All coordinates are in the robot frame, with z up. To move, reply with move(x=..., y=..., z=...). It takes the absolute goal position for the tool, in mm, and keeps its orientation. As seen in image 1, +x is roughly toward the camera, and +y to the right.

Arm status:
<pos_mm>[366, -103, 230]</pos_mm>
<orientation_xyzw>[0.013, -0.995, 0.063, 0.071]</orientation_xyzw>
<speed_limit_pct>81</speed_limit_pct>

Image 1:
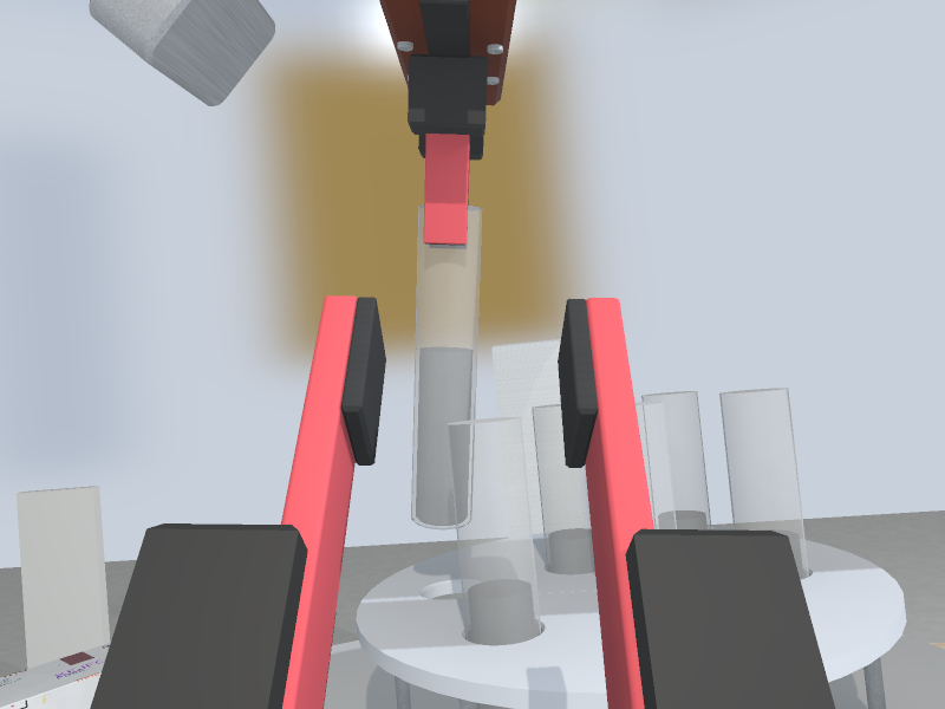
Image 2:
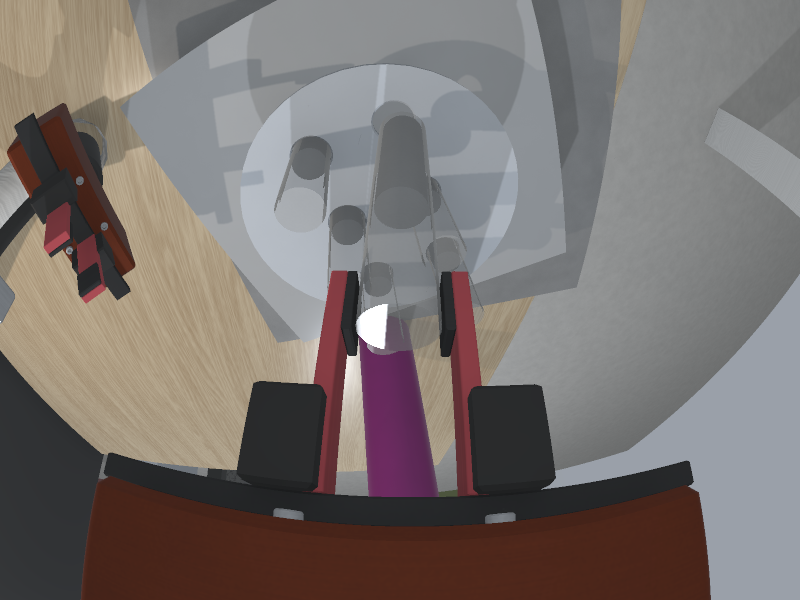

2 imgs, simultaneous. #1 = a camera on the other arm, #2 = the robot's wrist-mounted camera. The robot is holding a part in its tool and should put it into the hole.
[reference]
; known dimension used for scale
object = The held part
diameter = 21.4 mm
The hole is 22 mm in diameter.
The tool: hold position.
move(x=366, y=-103, z=230)
